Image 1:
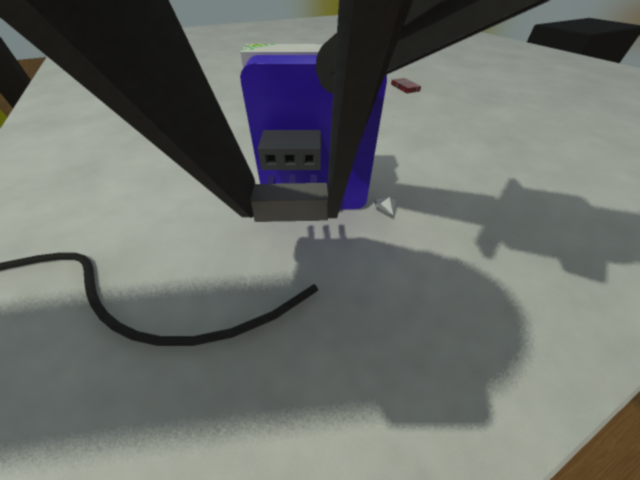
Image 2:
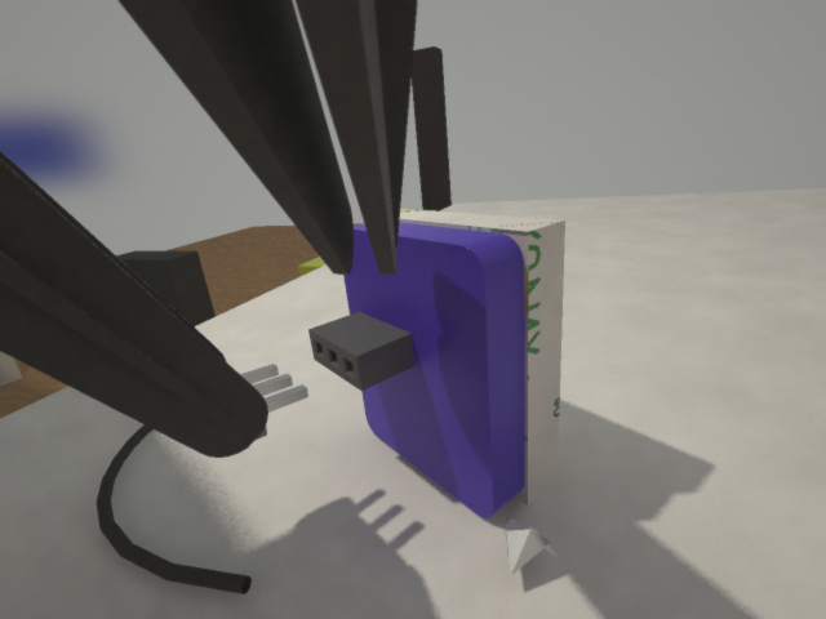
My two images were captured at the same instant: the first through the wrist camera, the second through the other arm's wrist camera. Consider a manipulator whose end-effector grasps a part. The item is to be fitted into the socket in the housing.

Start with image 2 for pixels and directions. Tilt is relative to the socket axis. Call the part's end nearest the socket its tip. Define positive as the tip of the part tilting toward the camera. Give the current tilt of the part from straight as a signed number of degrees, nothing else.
-4
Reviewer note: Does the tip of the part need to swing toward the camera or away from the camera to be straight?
The tip needs to swing 4° toward the camera.
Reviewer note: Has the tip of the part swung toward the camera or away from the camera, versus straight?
The tip has swung 4° away from the camera.
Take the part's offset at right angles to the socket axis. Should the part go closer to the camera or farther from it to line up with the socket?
Farther
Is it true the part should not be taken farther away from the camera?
No
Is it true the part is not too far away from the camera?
Yes
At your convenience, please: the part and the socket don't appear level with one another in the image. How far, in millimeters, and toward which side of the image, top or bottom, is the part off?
Toward the bottom, 1 mm
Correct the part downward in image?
No
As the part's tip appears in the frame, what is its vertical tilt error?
Tip tilted down
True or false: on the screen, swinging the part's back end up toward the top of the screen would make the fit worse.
True
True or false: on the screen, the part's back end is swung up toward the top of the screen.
True
